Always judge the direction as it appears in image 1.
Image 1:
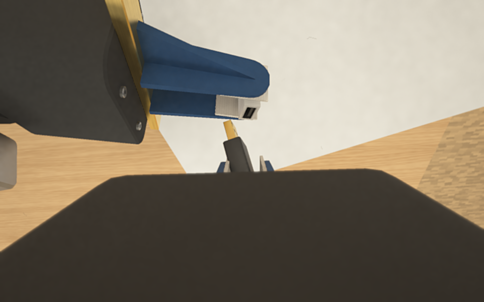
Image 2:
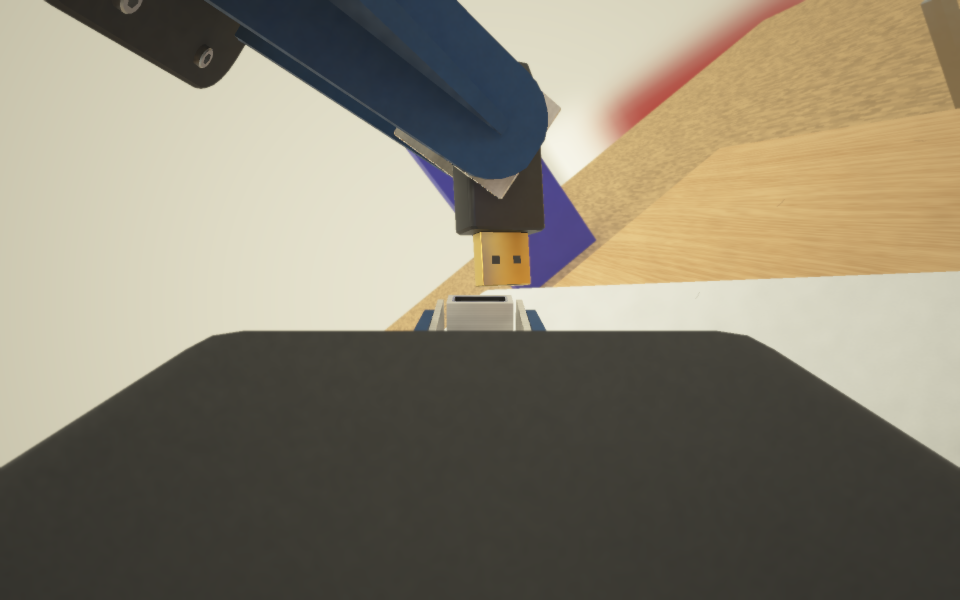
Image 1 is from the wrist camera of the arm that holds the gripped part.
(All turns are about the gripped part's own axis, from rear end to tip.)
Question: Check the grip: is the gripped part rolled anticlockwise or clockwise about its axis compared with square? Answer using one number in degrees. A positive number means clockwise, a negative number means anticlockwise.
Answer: -11
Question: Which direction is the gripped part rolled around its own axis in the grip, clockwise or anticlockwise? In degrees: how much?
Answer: 11° anticlockwise
